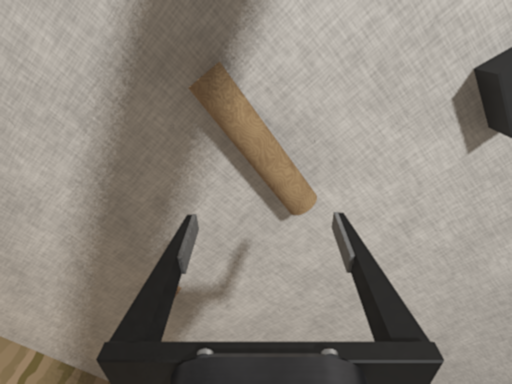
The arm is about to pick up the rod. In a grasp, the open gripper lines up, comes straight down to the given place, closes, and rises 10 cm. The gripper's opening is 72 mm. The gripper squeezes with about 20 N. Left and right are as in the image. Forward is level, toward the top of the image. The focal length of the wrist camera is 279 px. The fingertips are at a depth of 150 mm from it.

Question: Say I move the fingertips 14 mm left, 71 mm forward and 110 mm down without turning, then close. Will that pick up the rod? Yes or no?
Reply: No

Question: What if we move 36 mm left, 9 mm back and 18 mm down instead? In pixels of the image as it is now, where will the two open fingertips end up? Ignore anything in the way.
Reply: (147, 214) and (264, 213)

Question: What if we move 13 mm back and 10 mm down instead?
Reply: (203, 228) and (325, 226)

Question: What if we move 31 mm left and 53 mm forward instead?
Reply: (114, 125) and (277, 122)

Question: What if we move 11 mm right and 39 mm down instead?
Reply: (226, 185) and (336, 183)
